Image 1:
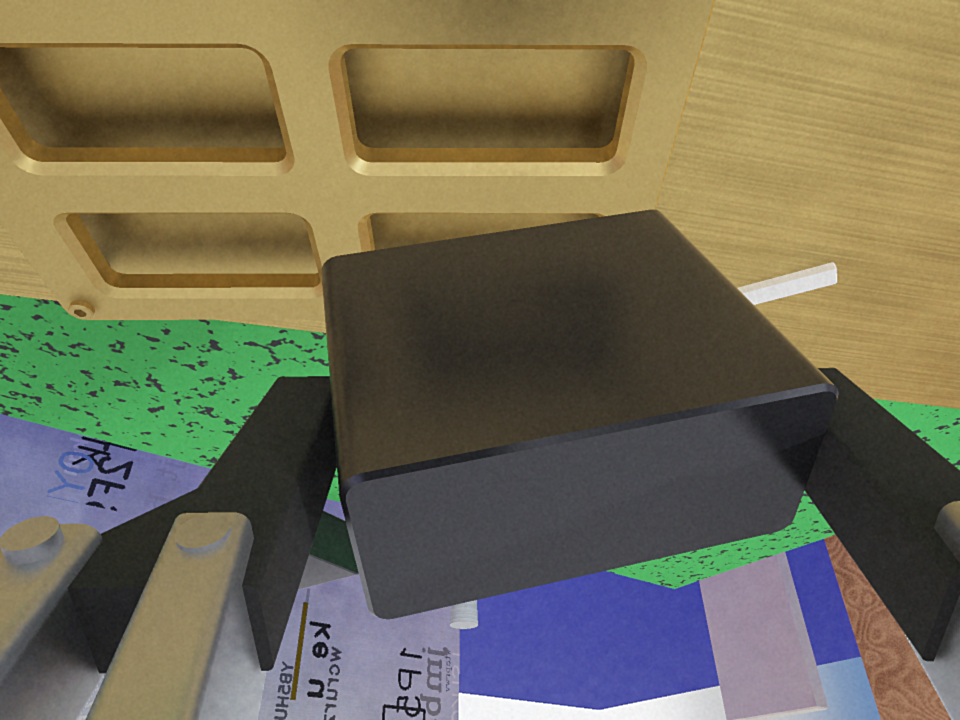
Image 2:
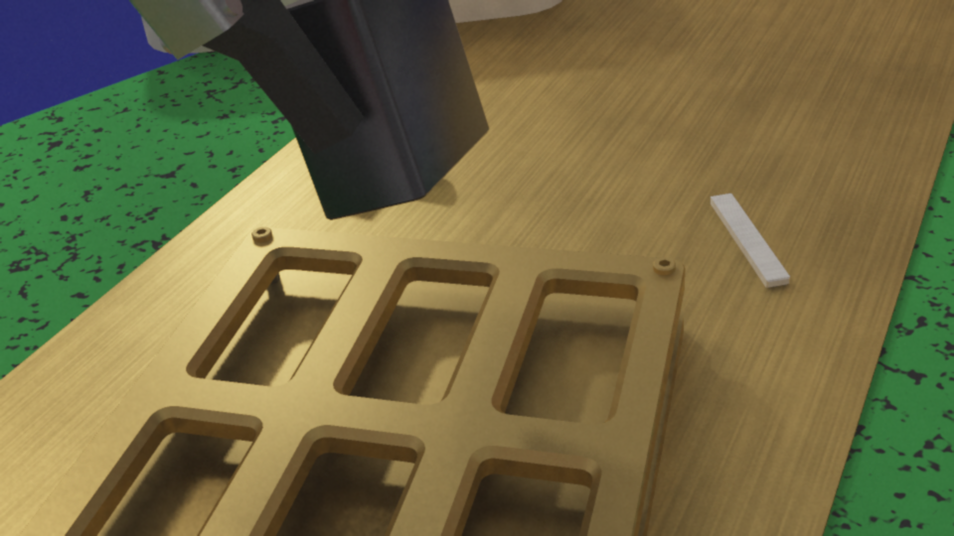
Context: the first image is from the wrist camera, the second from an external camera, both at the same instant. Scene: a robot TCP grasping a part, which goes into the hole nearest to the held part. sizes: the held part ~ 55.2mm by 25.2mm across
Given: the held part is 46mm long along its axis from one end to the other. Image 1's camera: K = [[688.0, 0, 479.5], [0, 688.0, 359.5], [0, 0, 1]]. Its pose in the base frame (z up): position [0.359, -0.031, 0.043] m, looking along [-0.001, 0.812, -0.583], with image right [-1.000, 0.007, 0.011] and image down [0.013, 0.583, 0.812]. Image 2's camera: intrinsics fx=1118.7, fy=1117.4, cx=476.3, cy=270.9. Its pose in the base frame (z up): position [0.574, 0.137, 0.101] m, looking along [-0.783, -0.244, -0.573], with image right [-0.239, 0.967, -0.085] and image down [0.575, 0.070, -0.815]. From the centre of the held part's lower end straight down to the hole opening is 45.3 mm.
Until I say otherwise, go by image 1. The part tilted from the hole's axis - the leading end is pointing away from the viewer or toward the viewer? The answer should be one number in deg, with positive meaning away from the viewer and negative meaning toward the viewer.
17
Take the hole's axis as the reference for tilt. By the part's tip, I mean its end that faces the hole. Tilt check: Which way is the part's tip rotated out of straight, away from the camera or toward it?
The tip is rotated 17° away from the camera.
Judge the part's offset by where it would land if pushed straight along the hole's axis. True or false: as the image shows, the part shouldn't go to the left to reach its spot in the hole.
False
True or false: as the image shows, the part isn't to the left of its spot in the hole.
True
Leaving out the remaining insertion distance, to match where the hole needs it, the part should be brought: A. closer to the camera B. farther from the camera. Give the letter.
A
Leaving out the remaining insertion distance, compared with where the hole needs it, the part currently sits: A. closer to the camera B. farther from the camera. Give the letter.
B
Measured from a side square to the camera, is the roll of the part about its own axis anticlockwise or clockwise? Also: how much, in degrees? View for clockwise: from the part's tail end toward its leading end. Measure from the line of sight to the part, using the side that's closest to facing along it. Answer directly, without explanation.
19 deg clockwise
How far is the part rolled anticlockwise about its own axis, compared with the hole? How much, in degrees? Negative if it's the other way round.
1
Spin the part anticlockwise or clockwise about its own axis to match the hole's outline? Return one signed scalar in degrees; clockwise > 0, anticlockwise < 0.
1
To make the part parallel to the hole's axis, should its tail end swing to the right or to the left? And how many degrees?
13 deg left
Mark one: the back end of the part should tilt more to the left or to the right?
left
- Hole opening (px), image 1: (487, 116)
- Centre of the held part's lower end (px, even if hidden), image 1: (500, 298)
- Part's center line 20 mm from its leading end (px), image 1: (534, 372)
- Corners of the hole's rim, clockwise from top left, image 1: (336, 54), (639, 55), (615, 168), (355, 168)
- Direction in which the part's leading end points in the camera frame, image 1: [-0.22, -0.59, 0.78]
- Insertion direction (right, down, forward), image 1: [-0.01, -0.81, 0.58]
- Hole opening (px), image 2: (420, 324)
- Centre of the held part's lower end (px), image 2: (414, 172)
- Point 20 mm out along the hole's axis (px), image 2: (411, 261)
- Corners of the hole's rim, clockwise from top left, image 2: (406, 260), (494, 267), (437, 400), (337, 388)
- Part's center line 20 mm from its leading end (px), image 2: (386, 92)
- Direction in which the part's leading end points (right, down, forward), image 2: [0.30, 0.90, 0.30]
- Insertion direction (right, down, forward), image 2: [0.08, 0.82, 0.57]
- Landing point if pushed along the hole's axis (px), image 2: (434, 321)
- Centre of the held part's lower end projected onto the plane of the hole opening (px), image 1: (494, 129)
